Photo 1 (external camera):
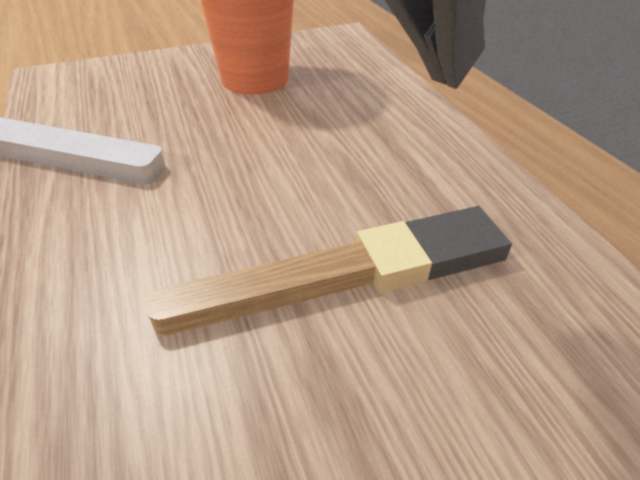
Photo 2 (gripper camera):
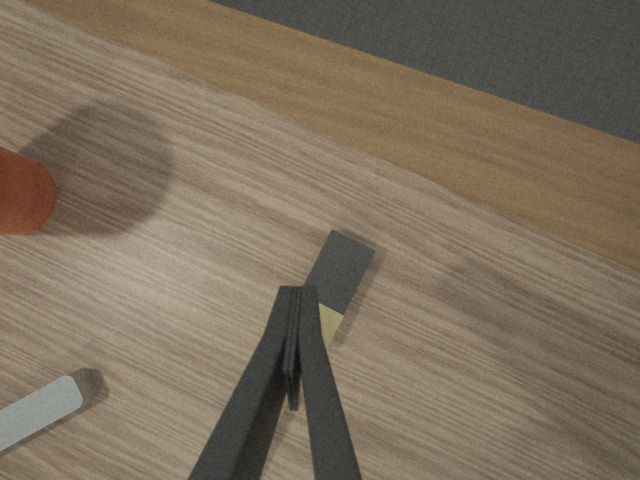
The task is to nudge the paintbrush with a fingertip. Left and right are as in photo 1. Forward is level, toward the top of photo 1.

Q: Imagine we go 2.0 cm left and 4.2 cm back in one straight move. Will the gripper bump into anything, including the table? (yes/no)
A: no
